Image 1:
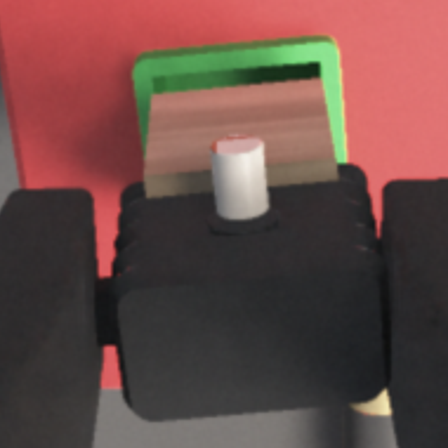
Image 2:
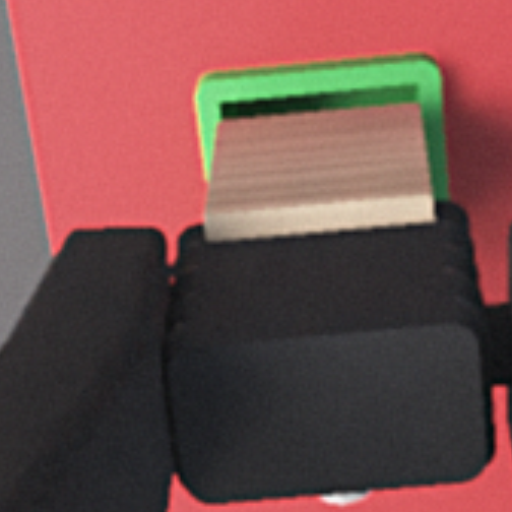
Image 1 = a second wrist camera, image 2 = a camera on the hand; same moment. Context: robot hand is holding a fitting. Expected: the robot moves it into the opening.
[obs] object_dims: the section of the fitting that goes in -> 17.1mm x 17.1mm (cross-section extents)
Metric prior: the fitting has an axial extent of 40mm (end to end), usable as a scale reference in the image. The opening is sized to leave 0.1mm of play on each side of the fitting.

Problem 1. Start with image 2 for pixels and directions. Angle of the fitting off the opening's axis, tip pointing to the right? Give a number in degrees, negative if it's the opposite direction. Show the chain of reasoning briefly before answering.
Tip at (327, 195)
30 mm back along its center line: (328, 351)
If it were straight, that would be at (329, 352)
The difference has a component of 0.5 px to the left
At about 13.74 px/mm, that's 0.5 / 13.74 = 0.0 mm
Its rear end leans asin(0.0 / 30) = 0° that way
=> 0
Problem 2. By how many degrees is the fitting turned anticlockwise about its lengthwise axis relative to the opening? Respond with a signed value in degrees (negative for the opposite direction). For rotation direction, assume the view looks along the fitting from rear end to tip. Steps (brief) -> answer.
Across its tip, its midline runs from (243, 203) to (411, 187)
Matched to the opening, that would run from (243, 203) to (411, 187)
So it's rolled about 0°
=> 0
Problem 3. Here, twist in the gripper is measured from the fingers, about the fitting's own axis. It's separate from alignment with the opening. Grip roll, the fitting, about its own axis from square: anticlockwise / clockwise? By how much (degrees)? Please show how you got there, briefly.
Across its tip, its midline runs from (243, 203) to (411, 187)
Square in the fingers, that would run from (243, 197) to (412, 193)
So it's rolled about 4° anticlockwise
=> 4° anticlockwise
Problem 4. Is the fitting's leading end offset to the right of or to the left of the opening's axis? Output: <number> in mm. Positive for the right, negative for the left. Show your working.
Tip at (327, 195), opening at (327, 185)
Gap along the axis ≈ 2.4 mm
Pushed straight in, it lands at (327, 184)
Its miss has a component of 0.2 px to the left
Scale that way ≈ 11.34 px/mm
Offset = 0.2 / 11.34 = 0.0 mm
=> 0.0
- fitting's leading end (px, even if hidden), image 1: (244, 156)
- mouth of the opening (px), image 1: (244, 147)
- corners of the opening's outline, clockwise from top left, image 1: (151, 76), (320, 60), (332, 214), (171, 229)
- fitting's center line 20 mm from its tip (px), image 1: (248, 240)
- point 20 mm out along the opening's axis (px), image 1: (247, 228)
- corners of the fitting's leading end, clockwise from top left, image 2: (233, 123), (404, 107), (418, 264), (253, 279)
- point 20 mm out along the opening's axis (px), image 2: (328, 281)
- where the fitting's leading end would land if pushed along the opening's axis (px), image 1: (244, 147)
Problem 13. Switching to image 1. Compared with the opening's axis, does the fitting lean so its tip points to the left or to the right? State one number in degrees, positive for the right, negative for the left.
0
